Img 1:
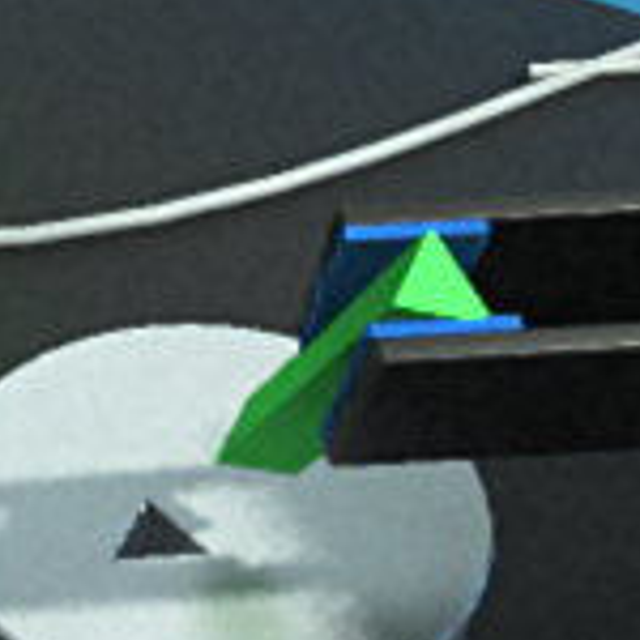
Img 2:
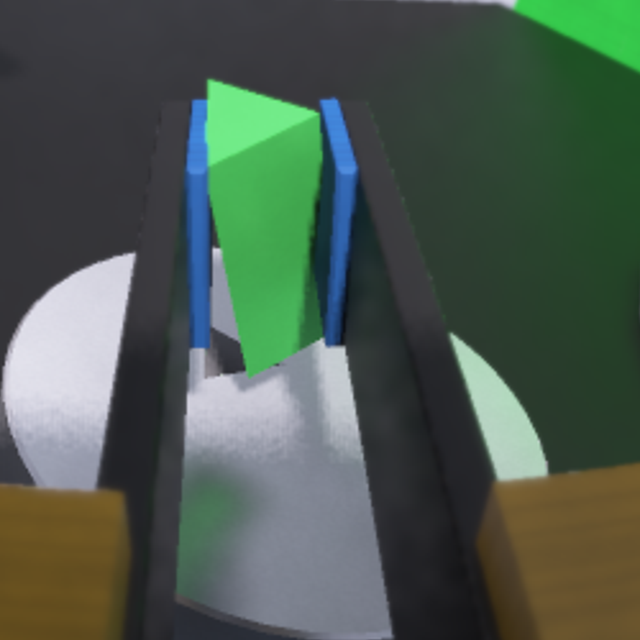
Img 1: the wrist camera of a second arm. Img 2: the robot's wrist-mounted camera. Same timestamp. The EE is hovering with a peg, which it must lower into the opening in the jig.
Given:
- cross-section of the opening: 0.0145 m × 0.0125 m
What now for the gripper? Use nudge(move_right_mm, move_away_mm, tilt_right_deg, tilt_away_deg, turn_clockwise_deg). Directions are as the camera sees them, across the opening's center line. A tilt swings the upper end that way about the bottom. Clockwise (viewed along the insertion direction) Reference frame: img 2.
nudge(-5.5, 12.4, 16, 25, 0)
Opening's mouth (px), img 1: (156, 535)
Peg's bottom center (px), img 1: (252, 445)
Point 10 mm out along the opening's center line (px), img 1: (162, 488)
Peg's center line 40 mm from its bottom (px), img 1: (430, 293)
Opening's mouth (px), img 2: (231, 353)
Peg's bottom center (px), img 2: (276, 335)
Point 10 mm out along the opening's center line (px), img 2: (247, 305)
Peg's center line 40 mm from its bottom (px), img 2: (245, 131)
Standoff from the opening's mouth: 14.9 mm
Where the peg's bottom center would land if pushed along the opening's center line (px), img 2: (248, 411)
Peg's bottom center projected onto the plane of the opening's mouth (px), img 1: (239, 517)

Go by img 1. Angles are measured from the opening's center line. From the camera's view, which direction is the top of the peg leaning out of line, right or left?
Right

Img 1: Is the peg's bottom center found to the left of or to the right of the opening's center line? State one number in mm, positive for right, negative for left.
12.1

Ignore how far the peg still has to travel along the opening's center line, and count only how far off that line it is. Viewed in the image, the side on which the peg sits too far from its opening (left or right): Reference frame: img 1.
Right
